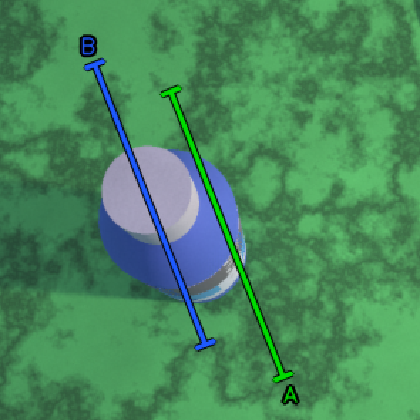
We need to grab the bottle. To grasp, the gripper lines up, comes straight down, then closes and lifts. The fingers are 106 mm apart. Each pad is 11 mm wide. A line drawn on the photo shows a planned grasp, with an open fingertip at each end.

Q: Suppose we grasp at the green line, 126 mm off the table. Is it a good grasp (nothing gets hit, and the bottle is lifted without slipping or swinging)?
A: No
